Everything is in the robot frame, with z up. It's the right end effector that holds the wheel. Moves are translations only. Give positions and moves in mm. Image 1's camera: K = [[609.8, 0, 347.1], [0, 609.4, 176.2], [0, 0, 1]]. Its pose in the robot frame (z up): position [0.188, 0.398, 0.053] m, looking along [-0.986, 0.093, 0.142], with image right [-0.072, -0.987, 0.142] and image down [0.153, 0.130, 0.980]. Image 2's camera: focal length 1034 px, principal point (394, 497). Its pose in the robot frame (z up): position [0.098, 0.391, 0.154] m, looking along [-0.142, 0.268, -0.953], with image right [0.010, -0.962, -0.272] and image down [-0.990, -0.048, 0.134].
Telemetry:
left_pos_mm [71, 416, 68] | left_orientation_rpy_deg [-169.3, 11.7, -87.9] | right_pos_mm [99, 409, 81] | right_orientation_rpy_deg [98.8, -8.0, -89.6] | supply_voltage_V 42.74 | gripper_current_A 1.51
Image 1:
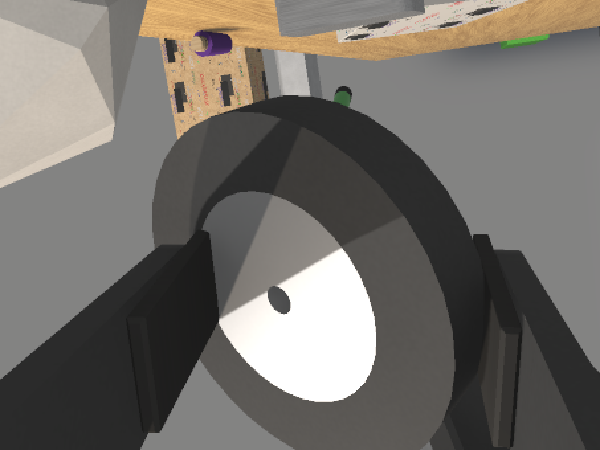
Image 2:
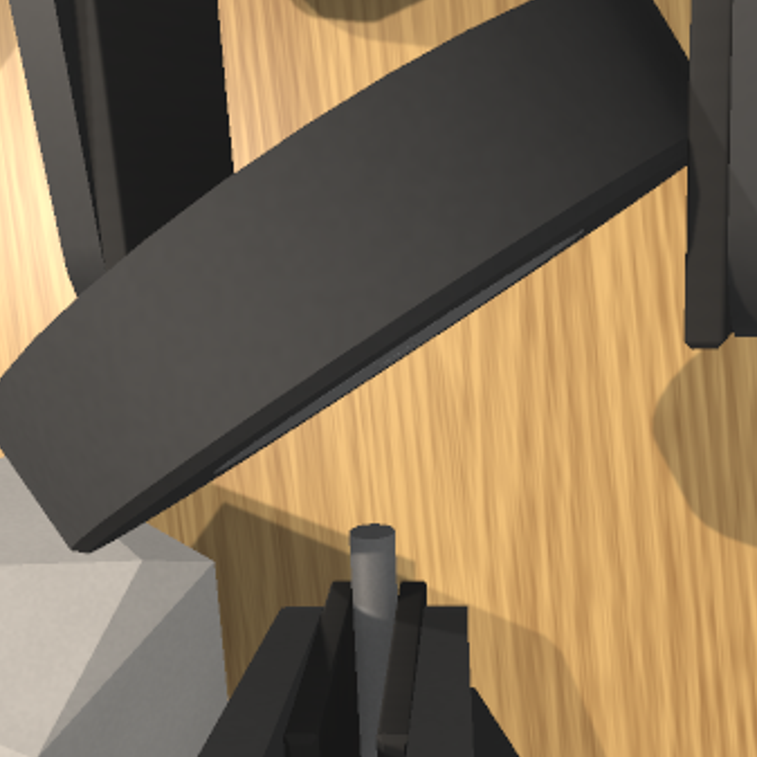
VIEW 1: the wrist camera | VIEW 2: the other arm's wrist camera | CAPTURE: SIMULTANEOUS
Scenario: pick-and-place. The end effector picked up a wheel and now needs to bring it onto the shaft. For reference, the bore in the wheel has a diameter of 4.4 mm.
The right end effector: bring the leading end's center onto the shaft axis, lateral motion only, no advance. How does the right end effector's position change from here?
[0, 3, -2]
